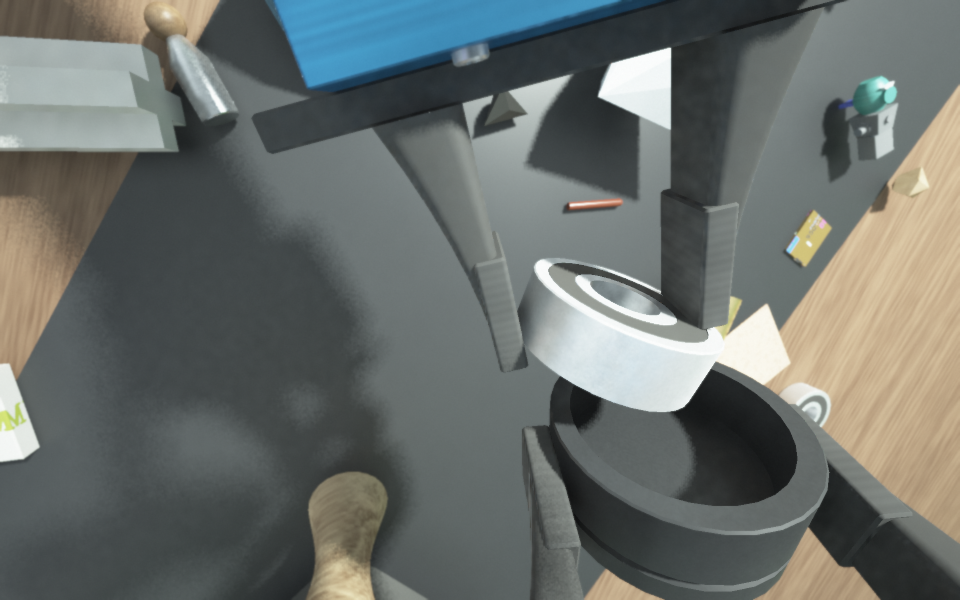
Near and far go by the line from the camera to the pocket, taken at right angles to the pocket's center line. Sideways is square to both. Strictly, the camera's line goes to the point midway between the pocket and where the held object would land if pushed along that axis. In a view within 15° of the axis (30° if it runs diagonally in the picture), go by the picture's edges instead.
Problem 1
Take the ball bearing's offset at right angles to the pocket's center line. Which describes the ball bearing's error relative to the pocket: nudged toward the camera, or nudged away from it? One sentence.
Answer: It's nudged away from the camera.

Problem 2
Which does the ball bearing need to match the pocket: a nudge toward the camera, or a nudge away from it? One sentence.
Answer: It needs a nudge toward the camera.

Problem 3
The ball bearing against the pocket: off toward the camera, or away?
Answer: away

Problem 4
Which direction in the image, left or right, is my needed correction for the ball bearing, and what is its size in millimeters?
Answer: Right, 16.8 mm

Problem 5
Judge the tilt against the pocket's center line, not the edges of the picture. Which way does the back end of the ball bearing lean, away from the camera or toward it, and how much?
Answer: Away from the camera, 11.3 degrees.

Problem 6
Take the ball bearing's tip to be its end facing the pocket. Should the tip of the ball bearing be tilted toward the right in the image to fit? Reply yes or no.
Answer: yes
